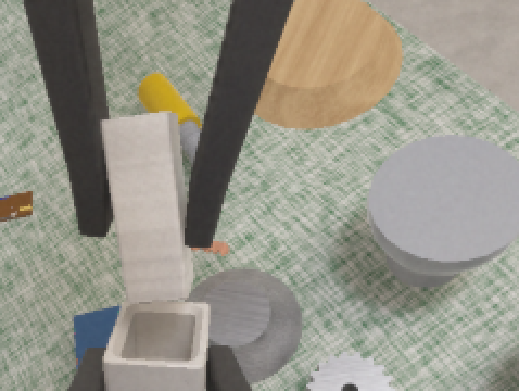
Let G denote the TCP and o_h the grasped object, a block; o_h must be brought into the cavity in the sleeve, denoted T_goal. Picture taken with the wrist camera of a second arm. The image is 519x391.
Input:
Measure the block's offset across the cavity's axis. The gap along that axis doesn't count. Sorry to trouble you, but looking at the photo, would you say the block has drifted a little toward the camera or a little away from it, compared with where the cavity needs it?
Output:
away

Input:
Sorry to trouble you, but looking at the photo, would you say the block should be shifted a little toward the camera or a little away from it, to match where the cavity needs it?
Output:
toward

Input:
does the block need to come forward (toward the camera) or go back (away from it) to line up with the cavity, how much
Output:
forward, 8.3 mm

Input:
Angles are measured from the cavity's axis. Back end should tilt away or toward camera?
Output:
toward

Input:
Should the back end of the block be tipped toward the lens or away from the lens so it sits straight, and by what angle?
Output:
Toward the lens, 13°

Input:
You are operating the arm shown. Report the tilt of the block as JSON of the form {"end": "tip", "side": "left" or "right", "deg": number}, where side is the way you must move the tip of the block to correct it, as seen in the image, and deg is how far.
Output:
{"end": "tip", "side": "left", "deg": 6}

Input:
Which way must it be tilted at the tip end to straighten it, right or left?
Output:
left

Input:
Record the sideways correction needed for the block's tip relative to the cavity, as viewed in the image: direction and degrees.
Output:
Left, 6°
